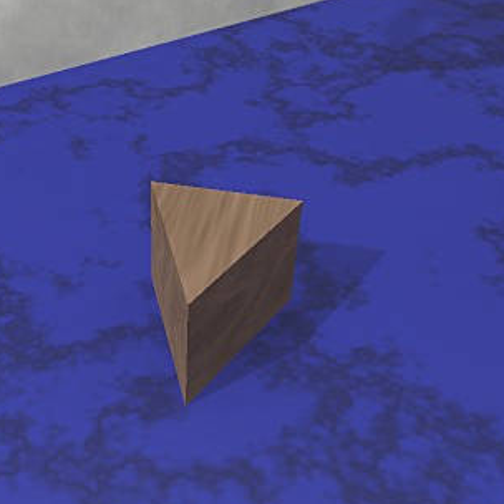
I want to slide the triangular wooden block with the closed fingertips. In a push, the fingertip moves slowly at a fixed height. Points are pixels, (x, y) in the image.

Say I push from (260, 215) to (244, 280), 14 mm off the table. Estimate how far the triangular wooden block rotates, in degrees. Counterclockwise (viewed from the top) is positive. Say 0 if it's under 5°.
-54
